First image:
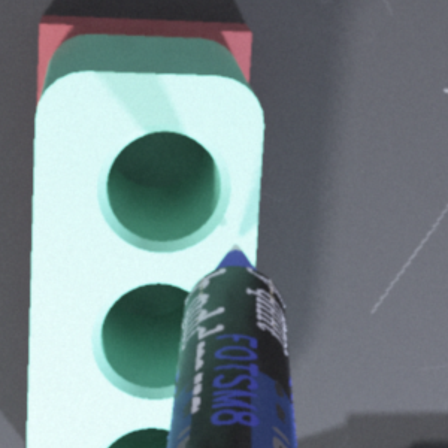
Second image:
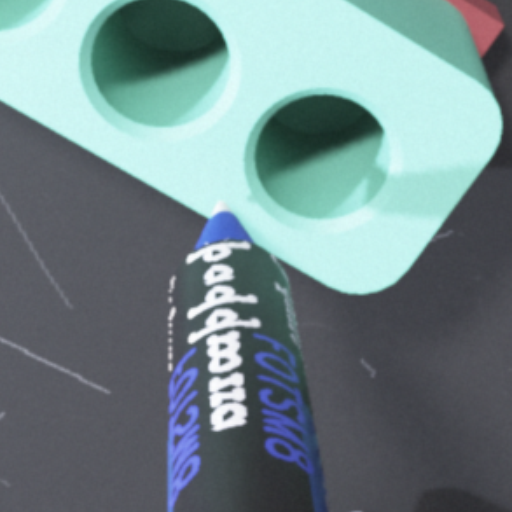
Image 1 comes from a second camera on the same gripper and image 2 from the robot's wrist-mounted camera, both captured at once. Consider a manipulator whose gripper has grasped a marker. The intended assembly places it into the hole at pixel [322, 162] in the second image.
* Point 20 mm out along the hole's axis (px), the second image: (326, 219)
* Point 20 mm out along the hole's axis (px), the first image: (169, 224)
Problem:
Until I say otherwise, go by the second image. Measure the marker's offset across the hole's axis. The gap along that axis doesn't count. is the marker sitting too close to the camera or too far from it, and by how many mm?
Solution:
too far from the camera, 6.2 mm
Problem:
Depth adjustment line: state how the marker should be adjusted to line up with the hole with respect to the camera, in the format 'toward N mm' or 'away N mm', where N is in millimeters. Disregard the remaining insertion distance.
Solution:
toward 6.2 mm
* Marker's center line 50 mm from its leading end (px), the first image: (233, 357)
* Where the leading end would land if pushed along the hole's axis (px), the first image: (234, 242)
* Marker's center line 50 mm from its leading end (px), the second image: (235, 353)
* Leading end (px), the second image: (222, 205)
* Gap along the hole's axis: 2.9 mm
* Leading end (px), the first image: (235, 247)
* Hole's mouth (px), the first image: (164, 189)
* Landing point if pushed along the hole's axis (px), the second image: (222, 197)
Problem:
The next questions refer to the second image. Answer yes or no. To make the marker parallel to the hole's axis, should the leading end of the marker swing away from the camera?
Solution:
No
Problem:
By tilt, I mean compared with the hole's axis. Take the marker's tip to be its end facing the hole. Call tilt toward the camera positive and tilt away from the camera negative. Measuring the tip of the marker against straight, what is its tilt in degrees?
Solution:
-5°
